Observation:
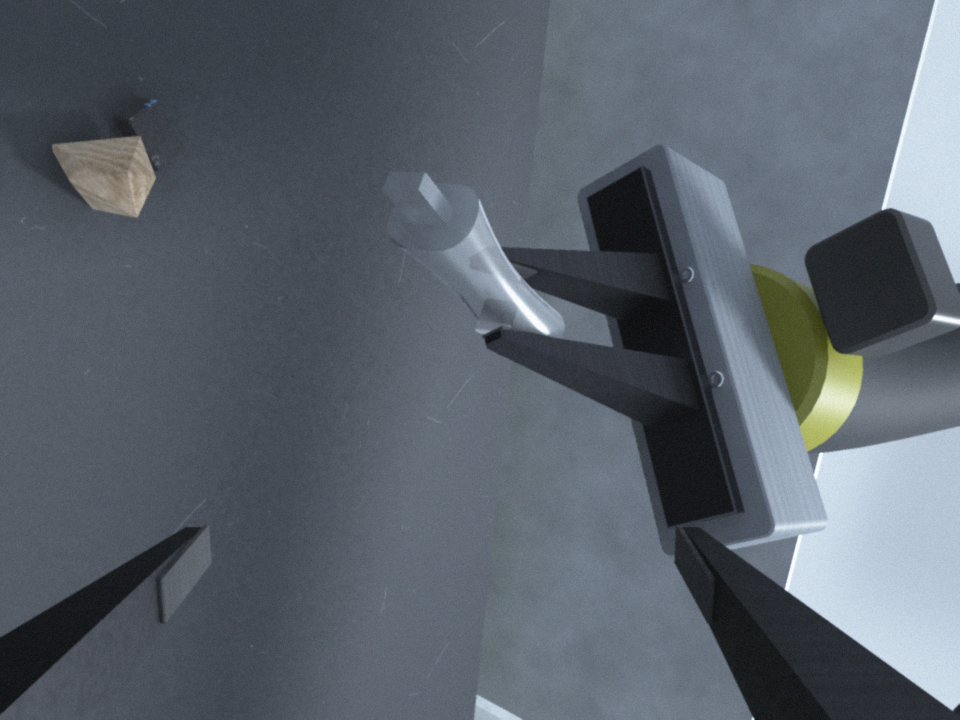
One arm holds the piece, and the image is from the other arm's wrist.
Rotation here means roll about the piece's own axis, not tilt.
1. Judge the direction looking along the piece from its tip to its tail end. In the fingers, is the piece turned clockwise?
yes
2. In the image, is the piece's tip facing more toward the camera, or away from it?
toward
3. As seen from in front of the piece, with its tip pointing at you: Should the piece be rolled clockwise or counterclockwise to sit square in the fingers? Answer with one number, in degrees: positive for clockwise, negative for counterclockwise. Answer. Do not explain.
-26
